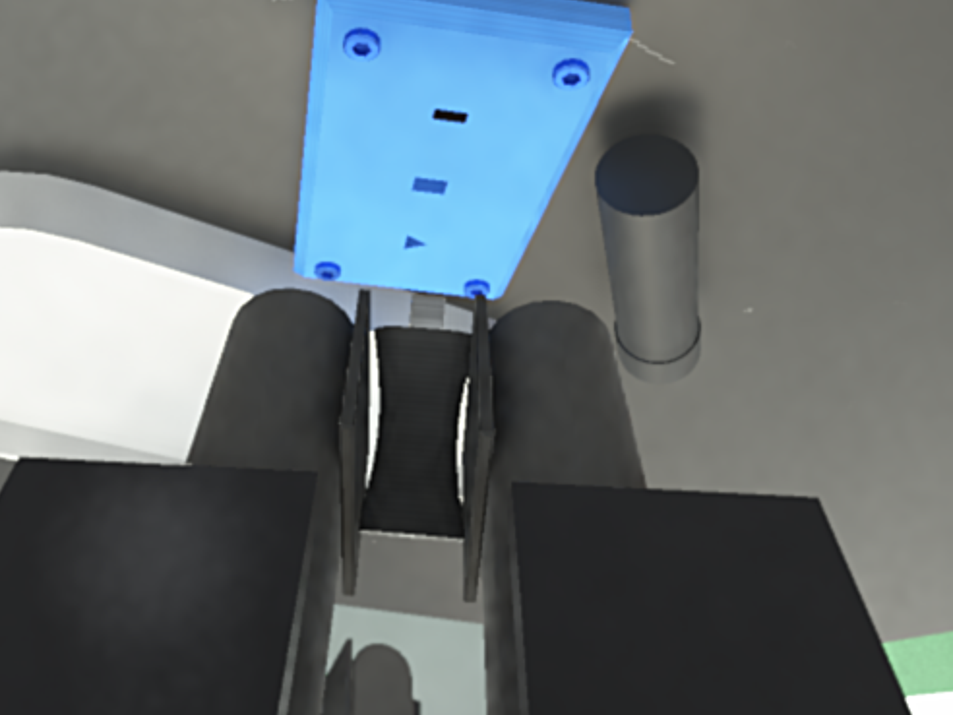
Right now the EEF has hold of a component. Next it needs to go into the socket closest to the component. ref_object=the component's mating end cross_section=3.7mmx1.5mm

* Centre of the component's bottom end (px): [428, 297]
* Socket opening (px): [450, 116]
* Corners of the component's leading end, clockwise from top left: [411, 294], [445, 296], [444, 300], [411, 297]
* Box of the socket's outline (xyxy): [431, 108, 468, 123]
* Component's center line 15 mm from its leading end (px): [417, 433]
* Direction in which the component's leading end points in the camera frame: [0.08, -0.94, 0.32]
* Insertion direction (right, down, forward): [0.05, -0.85, 0.53]
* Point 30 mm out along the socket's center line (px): [443, 332]
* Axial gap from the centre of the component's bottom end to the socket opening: 25.1 mm
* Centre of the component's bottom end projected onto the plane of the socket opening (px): [435, 122]
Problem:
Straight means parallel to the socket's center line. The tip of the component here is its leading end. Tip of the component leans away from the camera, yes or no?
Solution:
No
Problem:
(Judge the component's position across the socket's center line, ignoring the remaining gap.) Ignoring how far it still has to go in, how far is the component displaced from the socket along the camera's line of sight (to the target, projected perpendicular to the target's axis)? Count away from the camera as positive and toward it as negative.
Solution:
+1.2 mm
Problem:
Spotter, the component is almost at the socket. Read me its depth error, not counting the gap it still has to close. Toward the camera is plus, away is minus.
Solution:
-1.2 mm
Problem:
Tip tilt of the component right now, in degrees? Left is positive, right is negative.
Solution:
-2°
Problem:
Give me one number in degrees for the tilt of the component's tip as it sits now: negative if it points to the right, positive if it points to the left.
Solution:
-2°
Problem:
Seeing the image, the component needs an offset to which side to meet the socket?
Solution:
The right
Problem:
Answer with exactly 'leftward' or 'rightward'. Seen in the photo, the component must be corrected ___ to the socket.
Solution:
rightward
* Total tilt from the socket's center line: 13°
